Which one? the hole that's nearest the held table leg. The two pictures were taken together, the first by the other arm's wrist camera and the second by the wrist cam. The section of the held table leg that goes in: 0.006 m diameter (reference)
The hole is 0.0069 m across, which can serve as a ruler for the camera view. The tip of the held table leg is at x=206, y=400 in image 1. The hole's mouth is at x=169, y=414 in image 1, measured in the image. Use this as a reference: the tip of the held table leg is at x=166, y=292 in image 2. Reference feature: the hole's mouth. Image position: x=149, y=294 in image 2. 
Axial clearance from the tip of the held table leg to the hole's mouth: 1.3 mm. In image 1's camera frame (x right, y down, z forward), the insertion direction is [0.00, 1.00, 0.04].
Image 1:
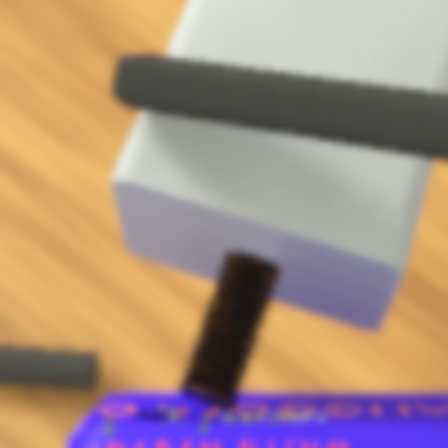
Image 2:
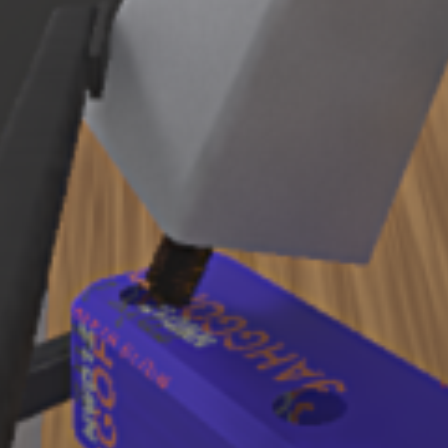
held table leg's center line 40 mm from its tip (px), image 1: x=336, y=23
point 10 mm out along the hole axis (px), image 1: x=169, y=307
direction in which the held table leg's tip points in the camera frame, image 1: [-0.31, 0.91, -0.28]
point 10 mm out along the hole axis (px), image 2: x=147, y=204
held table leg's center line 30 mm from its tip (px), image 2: x=276, y=49
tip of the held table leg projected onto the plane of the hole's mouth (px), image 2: x=166, y=303
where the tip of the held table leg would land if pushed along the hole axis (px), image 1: x=206, y=414
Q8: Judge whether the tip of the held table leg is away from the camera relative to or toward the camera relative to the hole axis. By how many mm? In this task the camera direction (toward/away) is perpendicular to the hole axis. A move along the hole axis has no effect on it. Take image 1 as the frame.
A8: 0.0 mm
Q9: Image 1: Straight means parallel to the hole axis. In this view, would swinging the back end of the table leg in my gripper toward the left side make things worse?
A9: No
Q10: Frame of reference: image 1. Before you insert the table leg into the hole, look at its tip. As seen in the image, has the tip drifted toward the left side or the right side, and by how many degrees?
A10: The left side, 19 degrees
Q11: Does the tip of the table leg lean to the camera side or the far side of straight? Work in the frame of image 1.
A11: It leans to the camera side, by 18°.
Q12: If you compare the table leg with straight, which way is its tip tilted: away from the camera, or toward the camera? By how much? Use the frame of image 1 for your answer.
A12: Toward the camera, 18 degrees
